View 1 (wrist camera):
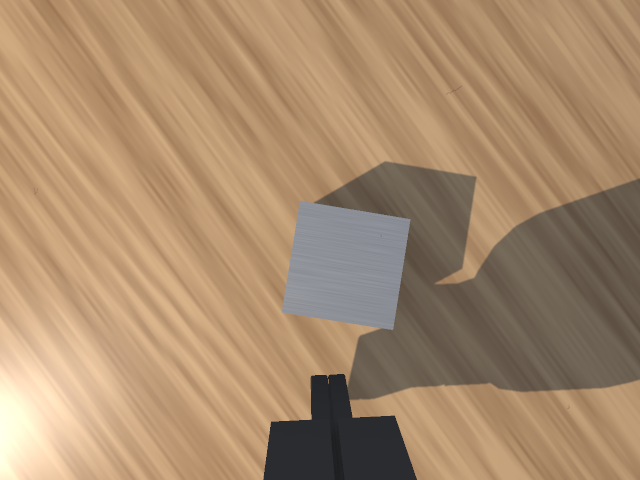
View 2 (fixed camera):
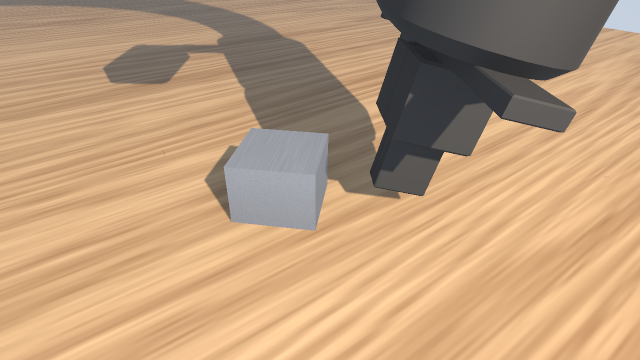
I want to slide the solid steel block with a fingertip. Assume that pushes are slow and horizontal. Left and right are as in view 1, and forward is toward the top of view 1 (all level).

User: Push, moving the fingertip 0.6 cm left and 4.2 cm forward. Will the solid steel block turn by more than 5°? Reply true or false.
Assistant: true
